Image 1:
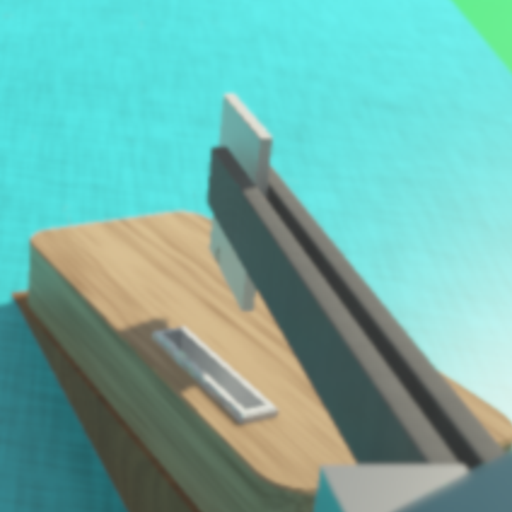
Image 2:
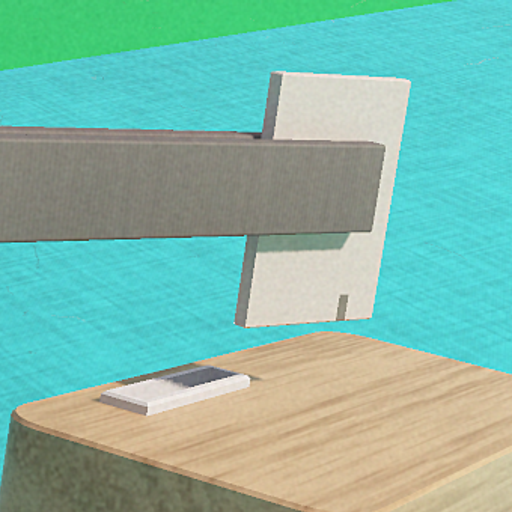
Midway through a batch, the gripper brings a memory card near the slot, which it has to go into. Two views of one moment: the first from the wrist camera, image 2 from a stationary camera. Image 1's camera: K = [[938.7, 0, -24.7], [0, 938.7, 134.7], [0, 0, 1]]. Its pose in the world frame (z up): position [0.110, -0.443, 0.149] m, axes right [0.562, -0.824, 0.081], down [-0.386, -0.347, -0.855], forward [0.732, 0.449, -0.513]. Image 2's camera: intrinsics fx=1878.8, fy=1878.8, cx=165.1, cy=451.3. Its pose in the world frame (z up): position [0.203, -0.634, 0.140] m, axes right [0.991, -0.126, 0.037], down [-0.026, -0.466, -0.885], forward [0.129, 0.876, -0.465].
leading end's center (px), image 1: (229,279)
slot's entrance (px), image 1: (211,366)
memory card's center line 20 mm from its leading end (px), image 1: (240,178)
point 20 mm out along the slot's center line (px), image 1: (220,260)
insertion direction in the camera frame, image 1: [0.00, 0.95, 0.30]
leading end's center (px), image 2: (304,321)
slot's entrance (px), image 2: (179,382)
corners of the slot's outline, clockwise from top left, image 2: (115,391), (211,367), (238,374), (144,400)
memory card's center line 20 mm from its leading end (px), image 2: (328,170)
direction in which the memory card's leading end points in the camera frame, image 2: [-0.13, 0.95, 0.28]
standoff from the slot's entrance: 9 mm
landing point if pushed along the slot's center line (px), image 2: (291,391)
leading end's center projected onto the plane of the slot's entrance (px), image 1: (225,324)
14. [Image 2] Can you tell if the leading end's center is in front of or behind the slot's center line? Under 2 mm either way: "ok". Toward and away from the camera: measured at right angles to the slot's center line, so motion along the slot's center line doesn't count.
behind
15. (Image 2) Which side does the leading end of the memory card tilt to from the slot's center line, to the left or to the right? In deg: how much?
1.5 deg right
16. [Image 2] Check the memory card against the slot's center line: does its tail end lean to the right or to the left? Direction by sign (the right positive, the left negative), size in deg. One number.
-1.5
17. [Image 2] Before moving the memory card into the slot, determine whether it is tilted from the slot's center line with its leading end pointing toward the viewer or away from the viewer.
away
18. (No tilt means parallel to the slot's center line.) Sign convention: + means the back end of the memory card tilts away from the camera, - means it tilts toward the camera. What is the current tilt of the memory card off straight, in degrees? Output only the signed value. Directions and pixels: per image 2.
-1.6
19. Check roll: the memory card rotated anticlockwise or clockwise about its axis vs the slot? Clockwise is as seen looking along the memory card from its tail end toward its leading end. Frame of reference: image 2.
clockwise
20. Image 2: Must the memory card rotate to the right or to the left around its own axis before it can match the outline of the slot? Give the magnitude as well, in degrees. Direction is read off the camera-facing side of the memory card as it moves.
19.0 deg right
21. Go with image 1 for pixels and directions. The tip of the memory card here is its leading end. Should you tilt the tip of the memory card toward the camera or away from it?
toward
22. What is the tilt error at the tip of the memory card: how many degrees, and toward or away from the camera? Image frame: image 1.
2.1° away from the camera
